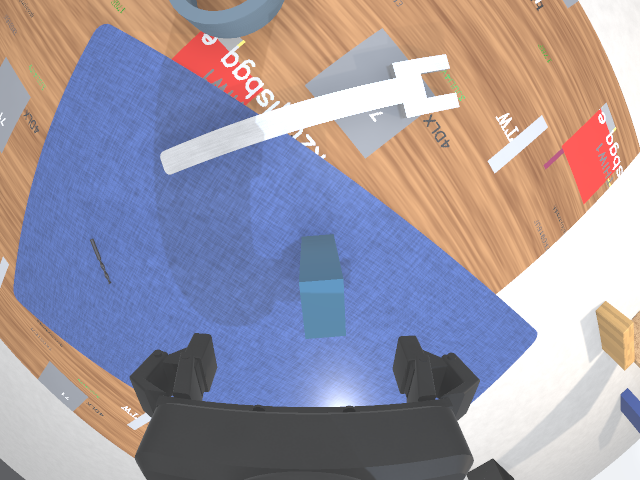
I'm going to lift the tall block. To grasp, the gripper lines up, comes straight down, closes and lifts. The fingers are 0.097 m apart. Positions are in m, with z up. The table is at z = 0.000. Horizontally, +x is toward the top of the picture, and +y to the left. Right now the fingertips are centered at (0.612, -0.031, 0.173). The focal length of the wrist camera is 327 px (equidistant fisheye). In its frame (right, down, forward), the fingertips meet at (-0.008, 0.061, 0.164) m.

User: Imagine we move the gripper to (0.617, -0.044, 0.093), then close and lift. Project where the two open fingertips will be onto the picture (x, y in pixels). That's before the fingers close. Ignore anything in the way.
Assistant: (257, 278) and (387, 279)

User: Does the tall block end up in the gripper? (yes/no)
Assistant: yes
